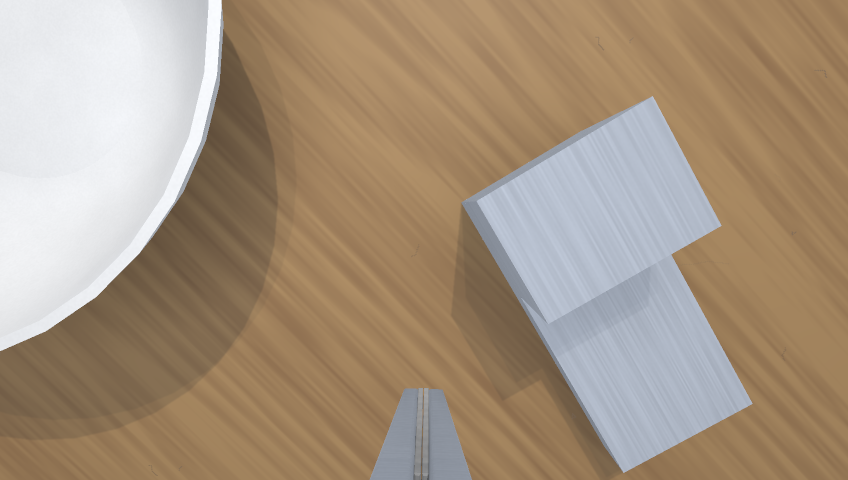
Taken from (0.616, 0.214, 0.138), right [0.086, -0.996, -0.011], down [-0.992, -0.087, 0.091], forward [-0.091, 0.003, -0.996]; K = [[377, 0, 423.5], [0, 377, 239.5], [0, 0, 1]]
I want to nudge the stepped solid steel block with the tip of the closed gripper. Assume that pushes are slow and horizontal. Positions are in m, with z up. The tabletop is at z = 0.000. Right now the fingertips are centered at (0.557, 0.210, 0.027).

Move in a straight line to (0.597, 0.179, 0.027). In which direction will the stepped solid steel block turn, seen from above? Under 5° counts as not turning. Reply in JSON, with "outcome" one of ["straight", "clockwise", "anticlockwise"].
{"outcome": "clockwise"}

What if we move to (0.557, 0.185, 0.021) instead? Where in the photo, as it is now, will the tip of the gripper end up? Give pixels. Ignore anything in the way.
(501, 396)

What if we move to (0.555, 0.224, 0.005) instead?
(386, 370)
